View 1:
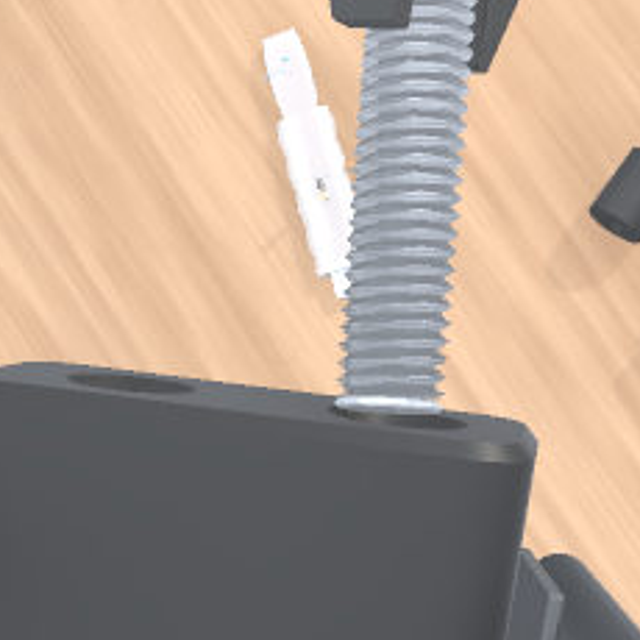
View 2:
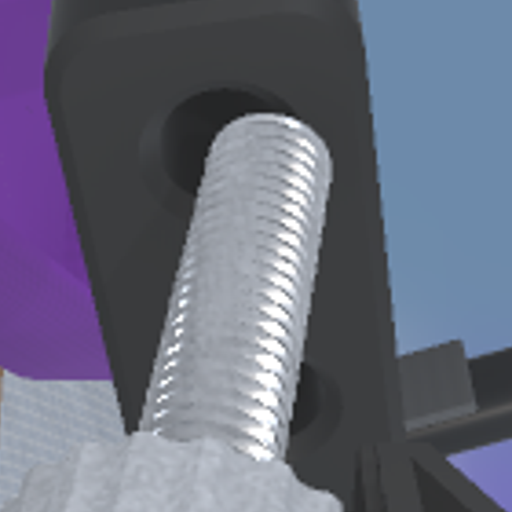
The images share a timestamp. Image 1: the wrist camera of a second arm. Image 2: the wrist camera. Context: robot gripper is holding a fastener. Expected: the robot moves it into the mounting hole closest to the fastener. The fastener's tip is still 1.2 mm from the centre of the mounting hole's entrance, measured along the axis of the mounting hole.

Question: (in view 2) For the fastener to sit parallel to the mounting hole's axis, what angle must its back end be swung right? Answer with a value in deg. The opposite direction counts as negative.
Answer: 10
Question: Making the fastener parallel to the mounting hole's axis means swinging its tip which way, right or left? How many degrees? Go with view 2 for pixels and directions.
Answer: left, 10°
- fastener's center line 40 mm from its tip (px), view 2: [205, 471]
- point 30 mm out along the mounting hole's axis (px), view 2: [229, 350]
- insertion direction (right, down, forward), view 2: [0.02, -0.65, 0.76]
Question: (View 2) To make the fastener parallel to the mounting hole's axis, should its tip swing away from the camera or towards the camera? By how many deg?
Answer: away, 5°
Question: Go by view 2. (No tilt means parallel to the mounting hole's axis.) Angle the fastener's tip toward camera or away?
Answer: away
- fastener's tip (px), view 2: [270, 162]
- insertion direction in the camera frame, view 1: [-0.09, 0.97, 0.23]
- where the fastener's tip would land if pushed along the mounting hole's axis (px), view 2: [269, 155]
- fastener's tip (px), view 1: [388, 410]
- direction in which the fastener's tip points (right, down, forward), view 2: [0.17, -0.71, 0.68]
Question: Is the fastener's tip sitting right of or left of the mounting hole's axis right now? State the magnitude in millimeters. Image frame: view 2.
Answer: right, 4.4 mm
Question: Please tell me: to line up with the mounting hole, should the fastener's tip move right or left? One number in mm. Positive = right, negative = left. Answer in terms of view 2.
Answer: -4.4
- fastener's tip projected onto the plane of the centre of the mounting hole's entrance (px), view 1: [386, 420]
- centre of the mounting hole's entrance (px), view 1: [396, 417]
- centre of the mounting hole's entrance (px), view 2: [223, 156]
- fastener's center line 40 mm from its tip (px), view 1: [417, 38]
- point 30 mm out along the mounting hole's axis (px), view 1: [435, 139]
